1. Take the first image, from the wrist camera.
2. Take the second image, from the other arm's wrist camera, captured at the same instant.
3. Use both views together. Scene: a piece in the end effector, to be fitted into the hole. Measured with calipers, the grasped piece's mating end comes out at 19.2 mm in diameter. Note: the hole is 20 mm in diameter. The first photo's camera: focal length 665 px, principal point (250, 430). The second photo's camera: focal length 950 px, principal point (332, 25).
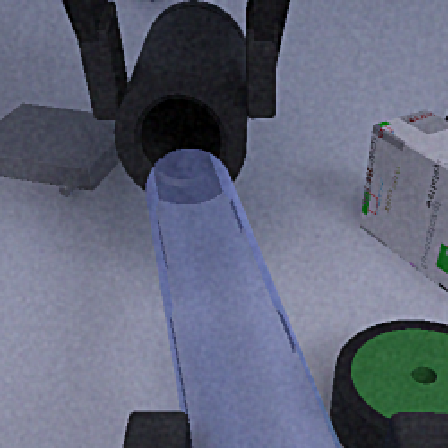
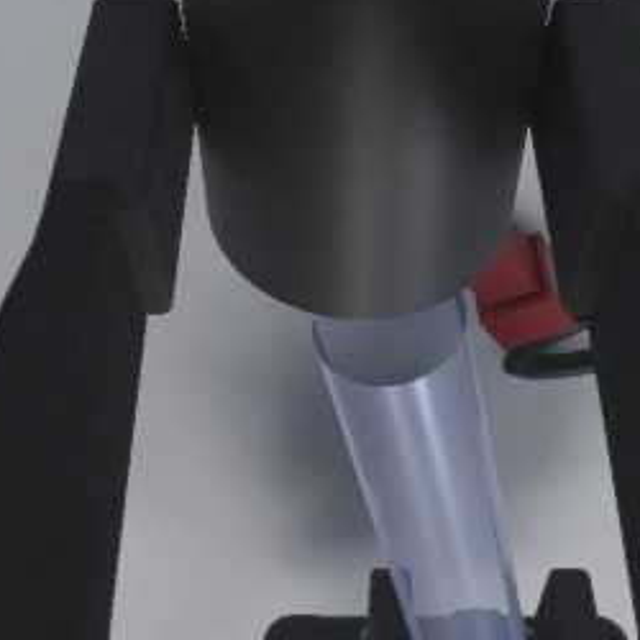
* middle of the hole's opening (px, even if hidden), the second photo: (359, 188)
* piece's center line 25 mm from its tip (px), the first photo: (203, 242)

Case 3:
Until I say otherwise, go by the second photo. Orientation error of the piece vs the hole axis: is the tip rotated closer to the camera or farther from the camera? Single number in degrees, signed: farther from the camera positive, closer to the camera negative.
3
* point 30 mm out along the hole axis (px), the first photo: (168, 203)

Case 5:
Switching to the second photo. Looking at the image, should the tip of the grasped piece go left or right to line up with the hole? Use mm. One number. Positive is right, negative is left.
-4
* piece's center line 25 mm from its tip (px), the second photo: (416, 429)
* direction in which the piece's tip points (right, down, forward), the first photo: [-0.18, -0.66, 0.73]
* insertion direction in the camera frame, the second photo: [0.00, -0.78, -0.63]
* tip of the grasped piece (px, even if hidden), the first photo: (189, 191)
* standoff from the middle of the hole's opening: 23 mm
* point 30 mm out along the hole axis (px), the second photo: (355, 348)

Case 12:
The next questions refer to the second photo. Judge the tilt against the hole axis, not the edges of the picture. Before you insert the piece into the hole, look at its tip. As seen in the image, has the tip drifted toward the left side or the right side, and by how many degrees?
The left side, 12 degrees

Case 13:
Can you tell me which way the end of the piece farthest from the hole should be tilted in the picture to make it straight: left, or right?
Left
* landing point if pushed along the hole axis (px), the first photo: (196, 145)
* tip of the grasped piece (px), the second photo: (386, 312)

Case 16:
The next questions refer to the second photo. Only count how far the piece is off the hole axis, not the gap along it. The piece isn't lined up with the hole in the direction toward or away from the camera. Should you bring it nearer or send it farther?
Nearer

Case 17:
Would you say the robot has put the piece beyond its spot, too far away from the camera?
Yes
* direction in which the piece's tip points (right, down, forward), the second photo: [-0.20, -0.81, -0.56]
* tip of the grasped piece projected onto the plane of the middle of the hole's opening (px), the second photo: (394, 184)
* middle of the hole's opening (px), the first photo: (180, 143)

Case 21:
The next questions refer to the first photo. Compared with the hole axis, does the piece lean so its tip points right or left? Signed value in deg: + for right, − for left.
-10
